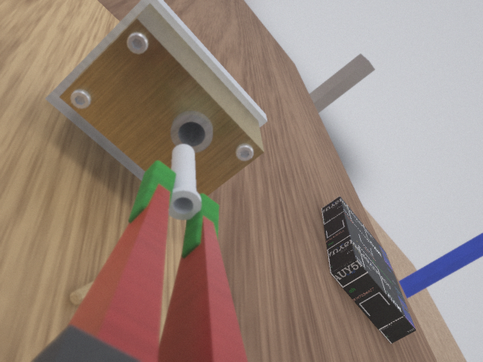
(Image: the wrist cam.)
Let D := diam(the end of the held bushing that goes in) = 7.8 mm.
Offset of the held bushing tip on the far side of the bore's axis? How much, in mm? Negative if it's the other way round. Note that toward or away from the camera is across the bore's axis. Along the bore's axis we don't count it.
3
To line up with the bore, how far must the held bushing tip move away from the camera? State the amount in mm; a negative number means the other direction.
-3
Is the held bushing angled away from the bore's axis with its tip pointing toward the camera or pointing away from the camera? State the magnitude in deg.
1° toward
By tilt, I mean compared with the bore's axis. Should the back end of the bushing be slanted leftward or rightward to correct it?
It should be slanted leftward.
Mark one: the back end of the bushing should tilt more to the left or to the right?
left
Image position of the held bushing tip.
(183, 154)
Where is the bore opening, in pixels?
(191, 134)
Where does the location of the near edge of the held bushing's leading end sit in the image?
(184, 144)
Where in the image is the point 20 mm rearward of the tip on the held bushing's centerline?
(183, 184)
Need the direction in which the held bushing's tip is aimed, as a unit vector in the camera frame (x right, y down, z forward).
[-0.11, -0.53, 0.84]
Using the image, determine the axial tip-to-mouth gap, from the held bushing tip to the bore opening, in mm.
11
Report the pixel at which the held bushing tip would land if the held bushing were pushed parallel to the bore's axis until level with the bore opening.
(185, 140)
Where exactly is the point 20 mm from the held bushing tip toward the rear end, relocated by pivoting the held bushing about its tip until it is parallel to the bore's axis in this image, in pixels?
(178, 183)
